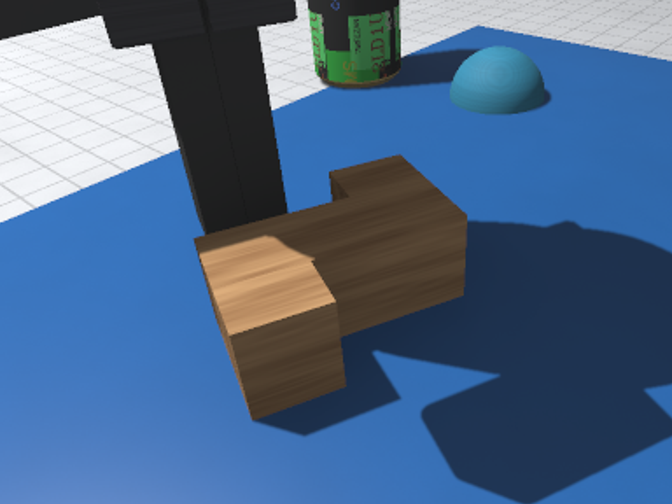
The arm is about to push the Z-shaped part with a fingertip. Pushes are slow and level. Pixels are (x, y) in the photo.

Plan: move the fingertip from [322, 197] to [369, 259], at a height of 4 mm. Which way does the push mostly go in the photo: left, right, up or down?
down

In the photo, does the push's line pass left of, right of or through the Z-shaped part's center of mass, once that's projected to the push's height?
Right of it

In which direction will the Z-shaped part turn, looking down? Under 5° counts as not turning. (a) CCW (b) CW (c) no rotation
b
